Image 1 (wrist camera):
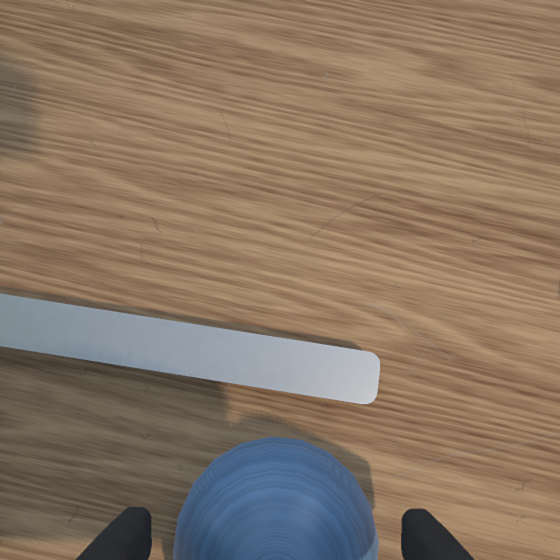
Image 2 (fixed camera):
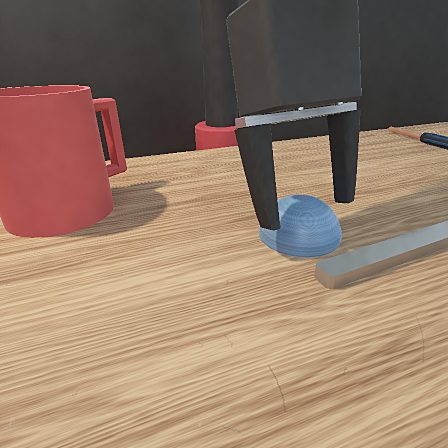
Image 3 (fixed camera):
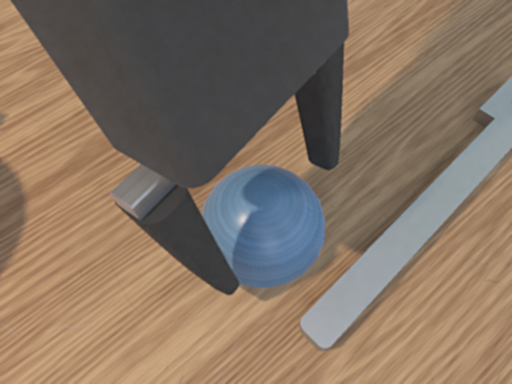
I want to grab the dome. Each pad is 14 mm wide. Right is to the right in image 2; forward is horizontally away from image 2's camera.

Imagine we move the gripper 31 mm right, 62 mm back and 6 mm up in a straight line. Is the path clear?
Yes.
